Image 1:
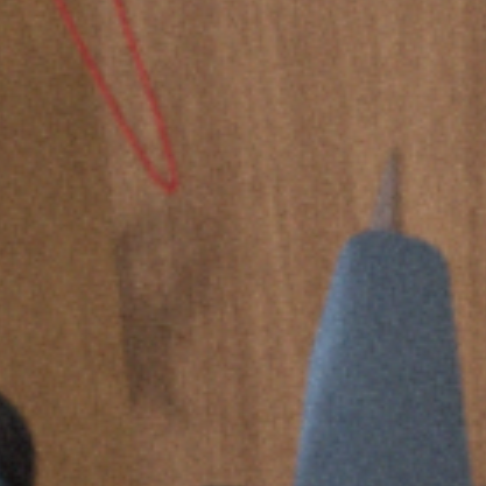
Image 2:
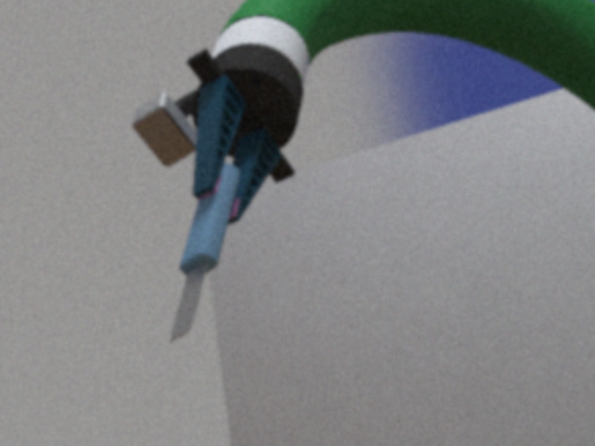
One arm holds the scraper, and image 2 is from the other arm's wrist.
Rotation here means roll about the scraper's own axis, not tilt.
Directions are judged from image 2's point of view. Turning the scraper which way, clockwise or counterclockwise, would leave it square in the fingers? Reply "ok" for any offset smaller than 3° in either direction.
clockwise
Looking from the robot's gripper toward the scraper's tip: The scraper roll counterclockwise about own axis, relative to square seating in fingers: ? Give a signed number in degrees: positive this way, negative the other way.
-13.9
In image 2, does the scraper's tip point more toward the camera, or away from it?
toward
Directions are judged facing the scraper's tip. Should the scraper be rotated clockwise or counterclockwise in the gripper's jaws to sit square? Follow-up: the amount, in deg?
13.9° clockwise
